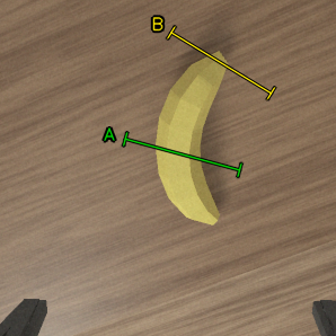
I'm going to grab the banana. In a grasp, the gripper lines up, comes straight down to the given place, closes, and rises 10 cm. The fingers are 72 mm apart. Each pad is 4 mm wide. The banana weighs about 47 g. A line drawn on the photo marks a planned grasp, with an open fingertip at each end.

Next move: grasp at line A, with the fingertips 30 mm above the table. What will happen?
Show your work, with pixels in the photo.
Open fingertips: [125, 139] and [239, 170]
Way in: clear.
Between the pads: nothing. They close 5 mm short of it.
Answer: The fingers miss it, and close on air.
